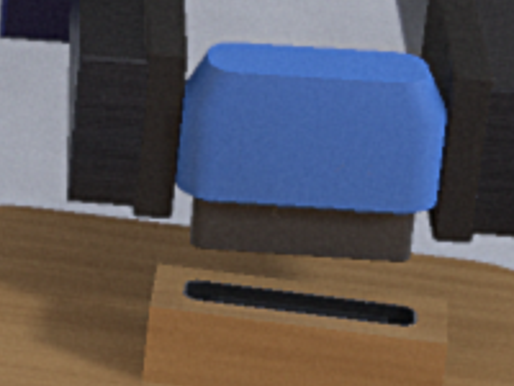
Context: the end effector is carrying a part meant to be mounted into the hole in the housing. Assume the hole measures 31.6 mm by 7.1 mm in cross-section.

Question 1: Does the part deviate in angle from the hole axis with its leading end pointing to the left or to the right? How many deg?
0.8° right
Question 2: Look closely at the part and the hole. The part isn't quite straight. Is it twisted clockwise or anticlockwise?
anticlockwise
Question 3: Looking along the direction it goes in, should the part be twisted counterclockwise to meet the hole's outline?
No.
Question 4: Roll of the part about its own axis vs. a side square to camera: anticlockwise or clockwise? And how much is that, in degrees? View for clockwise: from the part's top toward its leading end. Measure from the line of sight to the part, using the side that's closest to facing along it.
5.5° anticlockwise
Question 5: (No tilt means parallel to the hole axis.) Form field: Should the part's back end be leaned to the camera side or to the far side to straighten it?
The back end should be leaned 6.0° to the far side.
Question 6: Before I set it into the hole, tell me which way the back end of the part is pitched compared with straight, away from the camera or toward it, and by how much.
Toward the camera by 6.0°
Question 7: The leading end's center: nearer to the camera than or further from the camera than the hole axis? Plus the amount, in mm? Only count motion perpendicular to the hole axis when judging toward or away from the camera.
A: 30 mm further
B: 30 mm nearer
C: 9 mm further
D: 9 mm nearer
C
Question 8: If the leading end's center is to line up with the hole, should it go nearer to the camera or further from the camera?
Nearer
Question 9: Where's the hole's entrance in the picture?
(299, 303)
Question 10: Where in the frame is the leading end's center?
(299, 246)
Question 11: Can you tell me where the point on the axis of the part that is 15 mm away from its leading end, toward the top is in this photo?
(308, 151)
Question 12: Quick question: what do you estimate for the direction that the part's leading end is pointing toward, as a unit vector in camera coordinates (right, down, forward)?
[-0.01, 0.91, 0.41]
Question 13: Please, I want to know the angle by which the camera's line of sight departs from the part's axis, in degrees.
62.8
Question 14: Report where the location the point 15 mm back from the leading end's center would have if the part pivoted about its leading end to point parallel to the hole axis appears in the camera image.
(310, 147)
